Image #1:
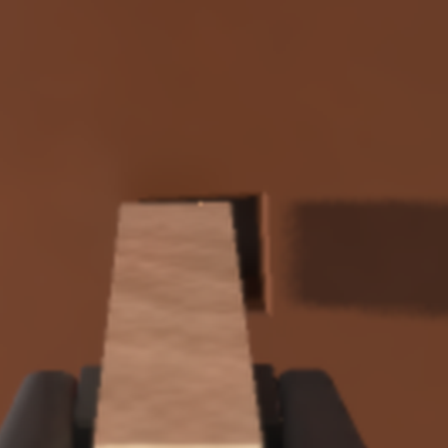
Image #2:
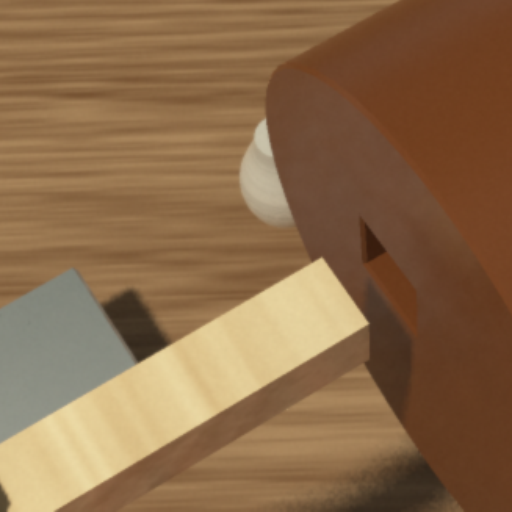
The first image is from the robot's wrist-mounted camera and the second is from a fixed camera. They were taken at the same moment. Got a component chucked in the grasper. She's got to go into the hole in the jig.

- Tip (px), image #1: (175, 256)
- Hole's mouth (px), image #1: (205, 257)
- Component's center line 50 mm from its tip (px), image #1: (177, 392)
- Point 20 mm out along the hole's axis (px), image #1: (208, 302)
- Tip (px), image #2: (345, 308)
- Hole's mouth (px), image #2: (388, 276)
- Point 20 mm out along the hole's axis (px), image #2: (267, 348)
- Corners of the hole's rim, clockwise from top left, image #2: (361, 218), (414, 289), (415, 334), (364, 264)
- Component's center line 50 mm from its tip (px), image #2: (24, 498)
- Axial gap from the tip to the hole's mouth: 0.0085 m
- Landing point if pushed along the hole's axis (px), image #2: (397, 278)
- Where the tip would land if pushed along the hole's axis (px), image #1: (175, 238)
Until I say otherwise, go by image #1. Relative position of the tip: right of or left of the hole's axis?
Left
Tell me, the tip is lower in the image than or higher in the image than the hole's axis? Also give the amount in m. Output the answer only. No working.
Higher, 0.0022 m
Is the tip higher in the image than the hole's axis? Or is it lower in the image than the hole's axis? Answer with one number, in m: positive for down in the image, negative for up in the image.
-0.0022
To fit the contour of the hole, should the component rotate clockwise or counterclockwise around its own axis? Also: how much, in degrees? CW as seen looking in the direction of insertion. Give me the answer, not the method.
Counterclockwise, 2.6°
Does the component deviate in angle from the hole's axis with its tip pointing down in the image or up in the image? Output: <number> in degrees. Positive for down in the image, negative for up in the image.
0.0
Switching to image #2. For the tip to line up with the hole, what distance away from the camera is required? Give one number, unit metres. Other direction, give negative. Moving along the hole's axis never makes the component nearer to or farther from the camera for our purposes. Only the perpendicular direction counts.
0.0040
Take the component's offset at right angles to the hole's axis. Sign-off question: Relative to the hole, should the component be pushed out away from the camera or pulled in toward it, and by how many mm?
Out away from the camera, 4.0 mm
